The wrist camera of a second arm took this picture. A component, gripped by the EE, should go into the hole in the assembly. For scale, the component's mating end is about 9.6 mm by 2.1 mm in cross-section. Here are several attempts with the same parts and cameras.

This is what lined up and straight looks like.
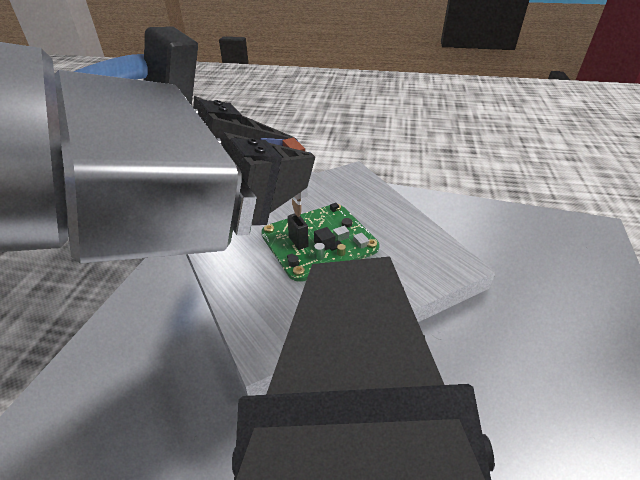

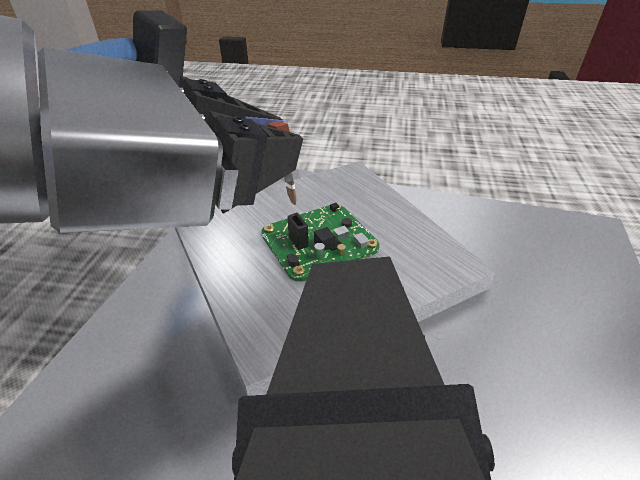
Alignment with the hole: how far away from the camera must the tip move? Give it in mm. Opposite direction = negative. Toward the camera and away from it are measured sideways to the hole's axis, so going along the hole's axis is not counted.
0.7
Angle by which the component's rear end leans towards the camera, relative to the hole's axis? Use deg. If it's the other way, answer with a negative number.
-14
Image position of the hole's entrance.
(297, 220)
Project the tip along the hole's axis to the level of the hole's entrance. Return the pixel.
(294, 221)
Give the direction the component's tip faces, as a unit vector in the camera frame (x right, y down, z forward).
[0.16, 0.87, 0.46]

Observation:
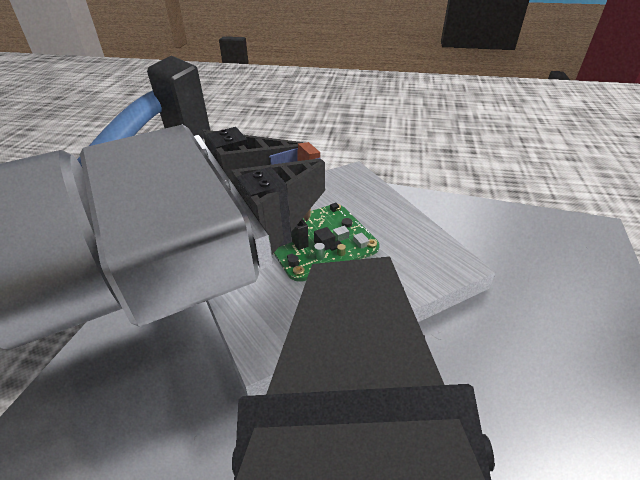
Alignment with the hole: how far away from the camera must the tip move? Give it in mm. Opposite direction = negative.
-0.3
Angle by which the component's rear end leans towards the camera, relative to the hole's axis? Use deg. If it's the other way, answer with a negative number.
-4
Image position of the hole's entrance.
(297, 220)
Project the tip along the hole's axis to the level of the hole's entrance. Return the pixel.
(305, 219)
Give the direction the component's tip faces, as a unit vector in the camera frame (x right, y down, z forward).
[-0.06, 0.80, 0.60]

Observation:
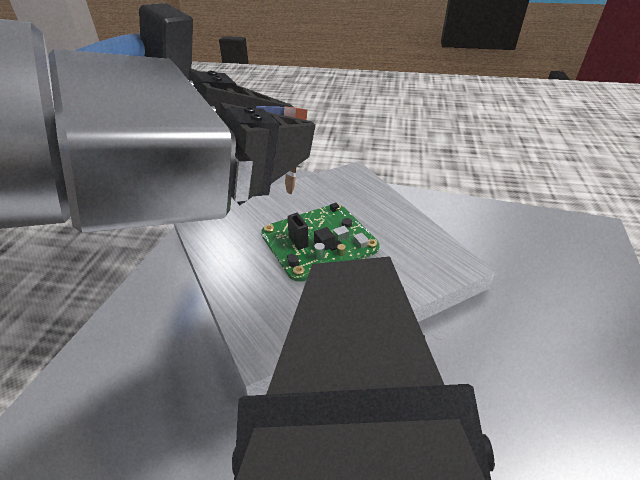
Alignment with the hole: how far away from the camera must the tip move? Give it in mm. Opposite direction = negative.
2.2
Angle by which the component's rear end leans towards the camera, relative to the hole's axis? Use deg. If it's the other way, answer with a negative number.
-20
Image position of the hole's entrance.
(297, 220)
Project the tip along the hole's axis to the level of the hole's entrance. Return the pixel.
(290, 222)
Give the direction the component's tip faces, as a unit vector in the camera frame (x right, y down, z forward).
[-0.10, 0.93, 0.35]
